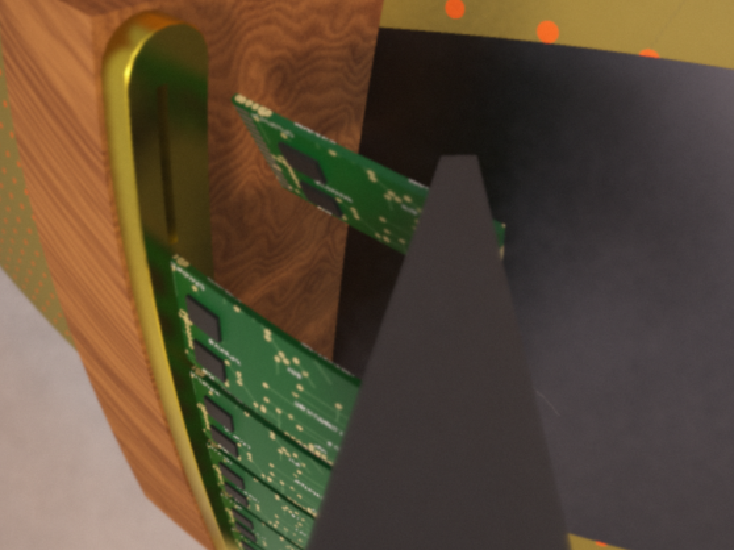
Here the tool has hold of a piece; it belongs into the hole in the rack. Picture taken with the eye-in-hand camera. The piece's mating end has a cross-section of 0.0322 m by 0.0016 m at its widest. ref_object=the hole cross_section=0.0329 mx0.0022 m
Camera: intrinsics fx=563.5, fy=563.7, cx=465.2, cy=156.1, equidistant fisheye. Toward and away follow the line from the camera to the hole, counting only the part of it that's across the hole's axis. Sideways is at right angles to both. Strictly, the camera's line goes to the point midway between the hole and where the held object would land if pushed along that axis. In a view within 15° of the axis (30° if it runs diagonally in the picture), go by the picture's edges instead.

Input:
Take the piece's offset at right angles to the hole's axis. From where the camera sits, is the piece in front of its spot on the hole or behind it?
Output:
behind
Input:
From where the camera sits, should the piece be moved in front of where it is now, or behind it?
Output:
in front
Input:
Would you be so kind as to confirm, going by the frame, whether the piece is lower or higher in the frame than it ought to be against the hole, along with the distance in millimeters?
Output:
Higher, 13.4 mm
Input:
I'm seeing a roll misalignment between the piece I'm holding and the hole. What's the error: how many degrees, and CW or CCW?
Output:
31° CCW
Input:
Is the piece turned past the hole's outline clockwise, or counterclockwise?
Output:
counterclockwise
